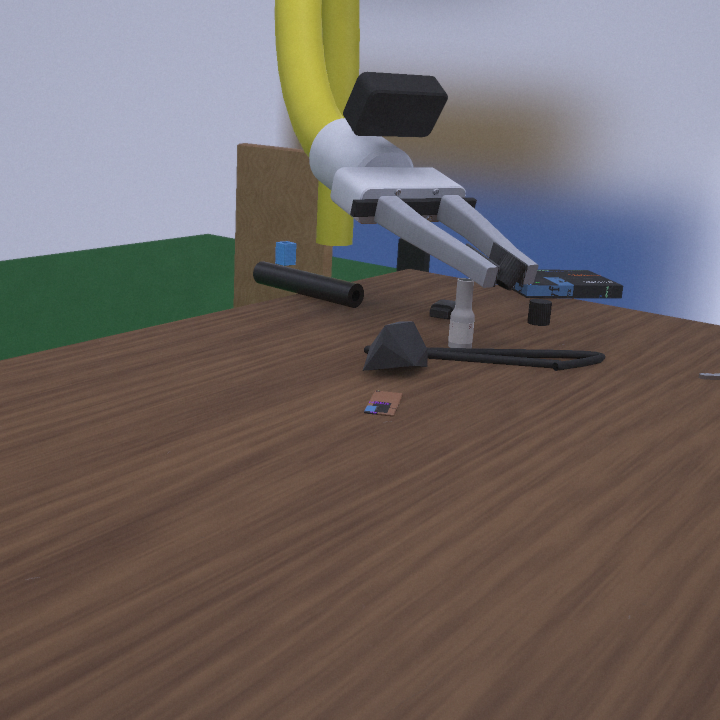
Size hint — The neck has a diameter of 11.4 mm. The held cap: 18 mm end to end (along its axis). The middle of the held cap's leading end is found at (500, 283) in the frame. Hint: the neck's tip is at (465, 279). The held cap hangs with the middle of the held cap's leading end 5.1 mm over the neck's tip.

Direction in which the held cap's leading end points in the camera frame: [-0.53, 0.84, -0.07]
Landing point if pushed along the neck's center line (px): (499, 291)

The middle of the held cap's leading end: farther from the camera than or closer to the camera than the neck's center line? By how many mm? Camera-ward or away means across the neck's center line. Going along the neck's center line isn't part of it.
Hard to tell from this view: somewhere between 34.0 mm closer and 19.0 mm closer. I'd look again from closer, or from another side.
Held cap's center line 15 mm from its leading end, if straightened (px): (502, 260)

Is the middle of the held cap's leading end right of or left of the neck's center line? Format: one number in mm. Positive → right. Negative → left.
22.8

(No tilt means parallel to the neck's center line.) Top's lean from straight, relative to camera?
24° away from the camera.
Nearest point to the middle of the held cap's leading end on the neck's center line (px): (466, 272)
